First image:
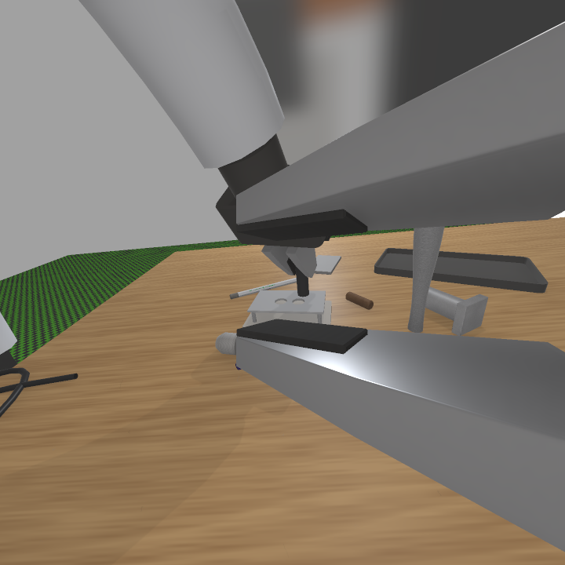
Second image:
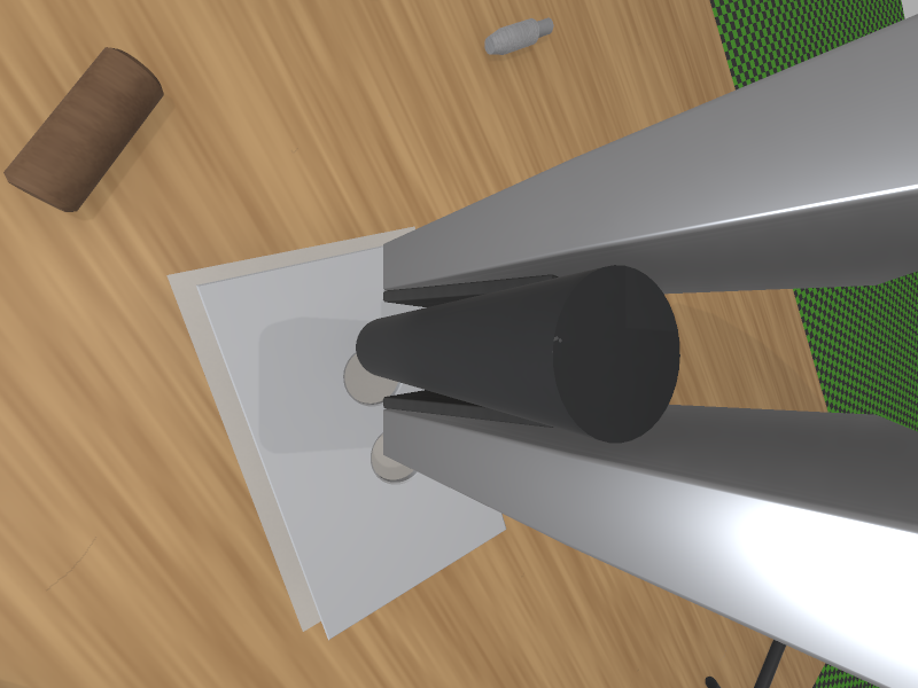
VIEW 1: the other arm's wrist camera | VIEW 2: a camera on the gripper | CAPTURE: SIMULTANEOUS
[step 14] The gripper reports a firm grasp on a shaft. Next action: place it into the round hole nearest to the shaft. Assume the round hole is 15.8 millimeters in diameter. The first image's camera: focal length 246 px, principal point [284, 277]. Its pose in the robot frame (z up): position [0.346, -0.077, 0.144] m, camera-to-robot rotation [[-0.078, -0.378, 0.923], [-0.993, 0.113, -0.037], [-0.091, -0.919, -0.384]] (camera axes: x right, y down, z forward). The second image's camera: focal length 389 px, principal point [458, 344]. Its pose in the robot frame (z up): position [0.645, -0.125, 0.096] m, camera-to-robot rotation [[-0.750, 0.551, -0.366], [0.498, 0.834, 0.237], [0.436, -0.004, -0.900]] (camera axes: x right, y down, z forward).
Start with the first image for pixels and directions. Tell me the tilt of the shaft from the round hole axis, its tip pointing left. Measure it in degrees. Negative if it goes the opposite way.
-0.4

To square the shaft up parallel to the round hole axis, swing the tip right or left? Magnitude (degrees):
Left, 0.4°

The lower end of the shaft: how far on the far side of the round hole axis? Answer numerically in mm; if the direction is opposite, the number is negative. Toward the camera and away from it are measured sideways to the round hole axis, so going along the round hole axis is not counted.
-3.6
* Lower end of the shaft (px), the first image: [303, 294]
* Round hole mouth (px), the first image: [298, 301]
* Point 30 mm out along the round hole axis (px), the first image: [296, 280]
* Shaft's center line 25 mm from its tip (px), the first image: [302, 276]
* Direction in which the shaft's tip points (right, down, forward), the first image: [0.10, 0.92, 0.39]
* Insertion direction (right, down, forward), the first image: [0.09, 0.92, 0.38]
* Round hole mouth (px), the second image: [374, 376]
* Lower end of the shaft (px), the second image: [385, 347]
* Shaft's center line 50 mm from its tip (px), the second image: [489, 350]
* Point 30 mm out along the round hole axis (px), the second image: [409, 386]
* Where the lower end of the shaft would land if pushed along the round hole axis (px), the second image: [374, 347]
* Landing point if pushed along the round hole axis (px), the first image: [304, 302]
